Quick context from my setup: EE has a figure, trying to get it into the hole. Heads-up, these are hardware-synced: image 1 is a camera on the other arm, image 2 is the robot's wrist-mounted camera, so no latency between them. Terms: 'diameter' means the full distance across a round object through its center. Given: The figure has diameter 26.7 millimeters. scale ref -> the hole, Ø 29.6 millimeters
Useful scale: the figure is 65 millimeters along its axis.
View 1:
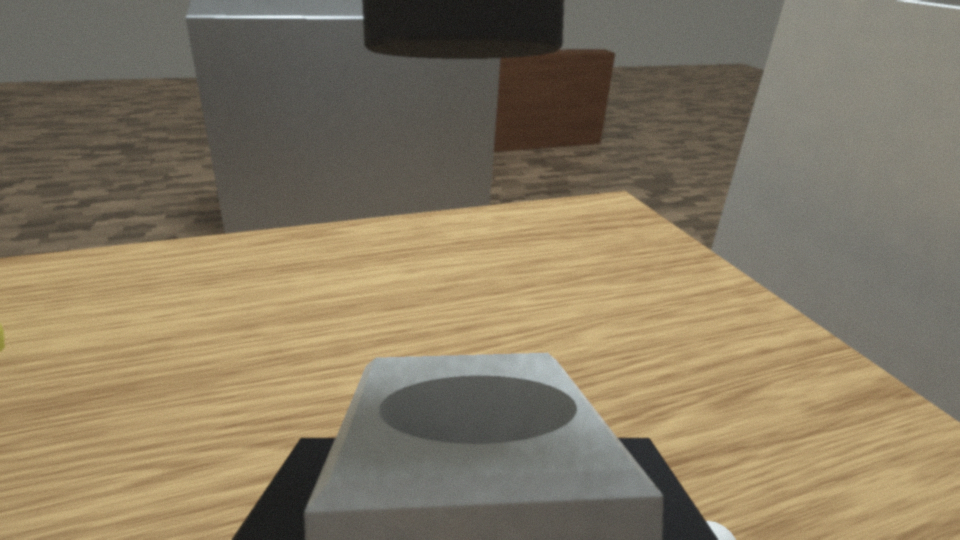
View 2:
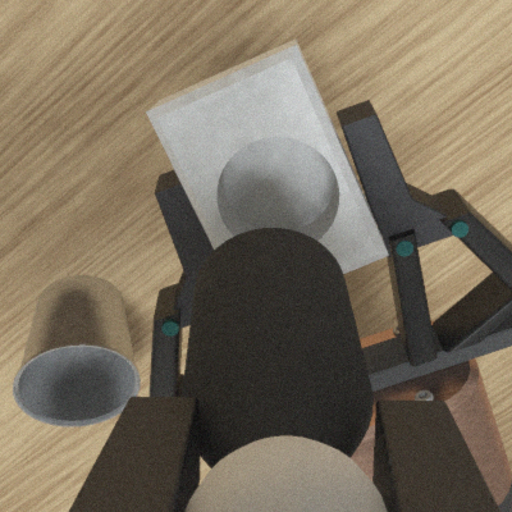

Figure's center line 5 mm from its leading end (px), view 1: (463, 11)
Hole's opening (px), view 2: (278, 196)
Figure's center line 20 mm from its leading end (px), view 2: (274, 364)
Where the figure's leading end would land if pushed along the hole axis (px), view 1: (468, 410)
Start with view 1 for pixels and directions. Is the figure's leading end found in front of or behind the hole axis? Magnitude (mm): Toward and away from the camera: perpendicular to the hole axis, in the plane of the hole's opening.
3 mm in front
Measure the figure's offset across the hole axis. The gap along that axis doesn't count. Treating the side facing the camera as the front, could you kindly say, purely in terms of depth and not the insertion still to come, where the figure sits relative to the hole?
In front of it
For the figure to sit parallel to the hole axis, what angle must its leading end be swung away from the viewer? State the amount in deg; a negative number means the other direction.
-9
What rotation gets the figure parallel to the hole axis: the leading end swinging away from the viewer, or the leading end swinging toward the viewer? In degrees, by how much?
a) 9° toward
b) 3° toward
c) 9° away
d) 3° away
a
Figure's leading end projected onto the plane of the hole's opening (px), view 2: (276, 209)
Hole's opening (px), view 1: (477, 404)
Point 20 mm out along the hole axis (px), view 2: (276, 222)
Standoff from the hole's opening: 51 mm
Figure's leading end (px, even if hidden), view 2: (270, 294)
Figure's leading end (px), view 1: (463, 50)
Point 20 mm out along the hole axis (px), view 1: (476, 272)
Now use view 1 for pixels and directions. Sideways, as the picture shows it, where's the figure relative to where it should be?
Too far left
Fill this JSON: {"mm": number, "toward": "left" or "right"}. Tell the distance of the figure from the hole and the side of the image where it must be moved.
{"mm": 1, "toward": "right"}
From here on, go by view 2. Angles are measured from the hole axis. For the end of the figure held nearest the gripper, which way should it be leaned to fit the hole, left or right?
left
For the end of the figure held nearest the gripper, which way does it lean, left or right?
right
